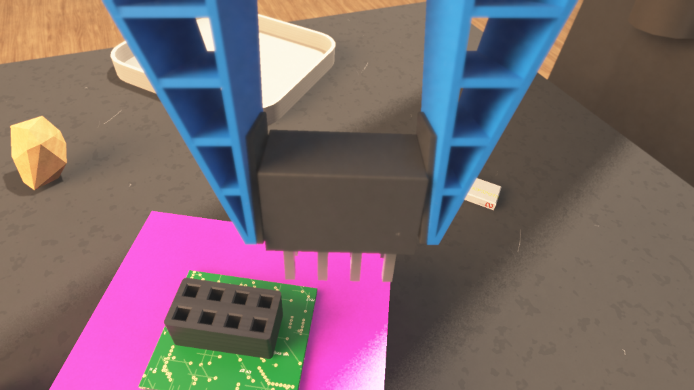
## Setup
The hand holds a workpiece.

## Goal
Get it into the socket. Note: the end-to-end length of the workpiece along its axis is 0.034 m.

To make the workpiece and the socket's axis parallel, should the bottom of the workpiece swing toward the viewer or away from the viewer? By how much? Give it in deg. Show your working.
If it were straight, the workpiece would be seen about 34° from end-on
It's seen about 42° from end-on
Its tail end leans 42 - 34 = 8° away from the viewer, so its bottom points toward the viewer
Answer: 8° away
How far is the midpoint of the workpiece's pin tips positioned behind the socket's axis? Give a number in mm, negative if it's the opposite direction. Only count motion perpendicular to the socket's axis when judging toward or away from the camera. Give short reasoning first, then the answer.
Bottom at [339, 265], socket at [224, 307]
Gap along the axis ≈ 31.4 mm
Pushed straight in, it lands at [333, 322]
Its miss has a component of 30.8 px toward the viewer
Scale that way ≈ 2.95 px/mm
Offset = 30.8 / 2.95 = 10.4 mm
Answer: -10.4
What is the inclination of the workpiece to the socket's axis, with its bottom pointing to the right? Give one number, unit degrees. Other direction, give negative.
0
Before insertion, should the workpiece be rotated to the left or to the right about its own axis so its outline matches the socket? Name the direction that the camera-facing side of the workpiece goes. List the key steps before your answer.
Across its bottom, its midline runs from [287, 263] to [390, 266]
Matched to the socket, that would run from [288, 259] to [390, 270]
So it's rolled about 7° to the right
Answer: Left
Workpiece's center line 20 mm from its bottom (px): [341, 205]
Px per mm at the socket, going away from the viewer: 2.9
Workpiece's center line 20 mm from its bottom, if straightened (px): [343, 214]
